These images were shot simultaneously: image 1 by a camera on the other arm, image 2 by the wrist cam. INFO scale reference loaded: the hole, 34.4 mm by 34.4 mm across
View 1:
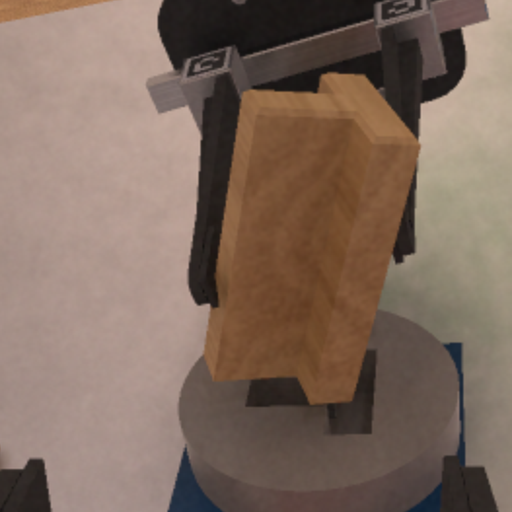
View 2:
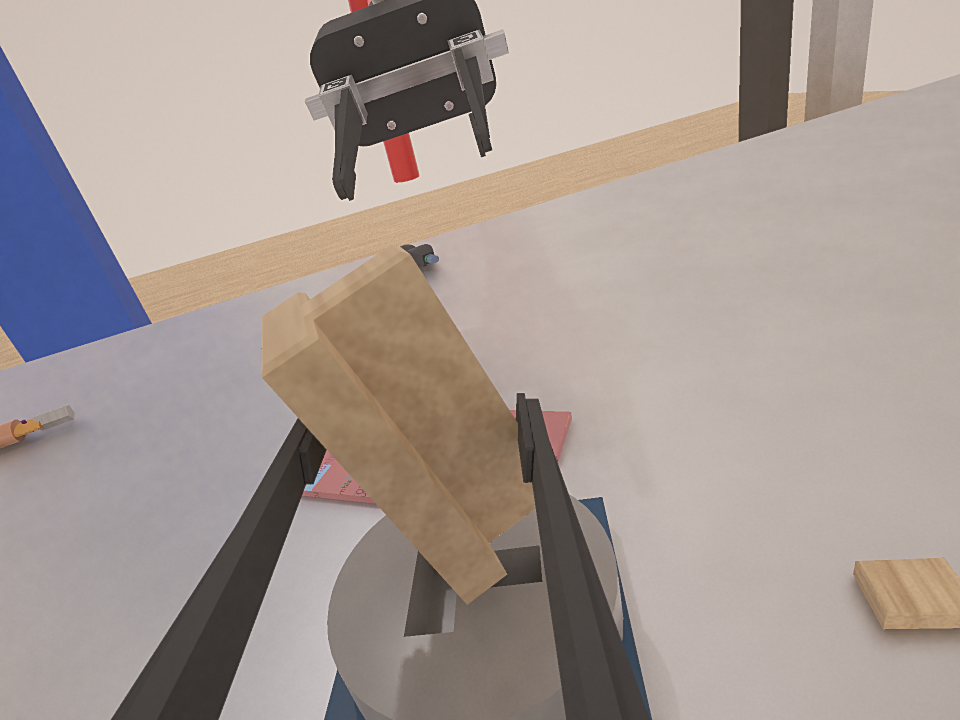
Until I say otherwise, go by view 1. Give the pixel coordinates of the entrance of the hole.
(310, 391)

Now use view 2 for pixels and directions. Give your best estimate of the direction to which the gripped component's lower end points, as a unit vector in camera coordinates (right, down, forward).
[0.47, 0.74, 0.48]

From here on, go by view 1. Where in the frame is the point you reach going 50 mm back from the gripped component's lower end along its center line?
(304, 197)

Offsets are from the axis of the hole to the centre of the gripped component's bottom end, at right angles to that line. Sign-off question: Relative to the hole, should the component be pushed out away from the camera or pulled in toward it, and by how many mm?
Out away from the camera, 2 mm

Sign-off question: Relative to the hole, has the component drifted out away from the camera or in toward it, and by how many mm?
In toward the camera, 2 mm

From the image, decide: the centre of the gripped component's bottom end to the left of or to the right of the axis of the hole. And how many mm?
Left, 10 mm

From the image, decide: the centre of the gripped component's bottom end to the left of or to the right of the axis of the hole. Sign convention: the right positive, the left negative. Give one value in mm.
-10

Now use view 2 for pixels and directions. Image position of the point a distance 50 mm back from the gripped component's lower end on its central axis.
(395, 379)

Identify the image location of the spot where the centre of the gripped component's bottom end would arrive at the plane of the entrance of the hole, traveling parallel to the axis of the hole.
(509, 553)

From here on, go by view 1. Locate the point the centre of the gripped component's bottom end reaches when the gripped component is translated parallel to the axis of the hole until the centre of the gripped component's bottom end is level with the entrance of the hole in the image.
(276, 402)

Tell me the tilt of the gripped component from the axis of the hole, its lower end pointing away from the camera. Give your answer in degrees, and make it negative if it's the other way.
0

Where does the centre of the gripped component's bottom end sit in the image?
(270, 367)

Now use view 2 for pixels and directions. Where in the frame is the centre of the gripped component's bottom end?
(501, 520)

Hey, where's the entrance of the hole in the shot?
(476, 570)

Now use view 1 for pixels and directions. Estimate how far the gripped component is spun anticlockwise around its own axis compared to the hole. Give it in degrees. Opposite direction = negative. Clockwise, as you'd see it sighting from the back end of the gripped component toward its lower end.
24

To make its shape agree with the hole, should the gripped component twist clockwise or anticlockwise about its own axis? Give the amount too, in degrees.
Clockwise, 24°

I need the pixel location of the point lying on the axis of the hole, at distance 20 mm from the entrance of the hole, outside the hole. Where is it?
(302, 332)

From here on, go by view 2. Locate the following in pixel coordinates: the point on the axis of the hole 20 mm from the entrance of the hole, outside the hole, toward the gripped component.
(459, 515)

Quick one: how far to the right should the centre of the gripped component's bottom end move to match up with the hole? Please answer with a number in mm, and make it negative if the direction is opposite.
-10
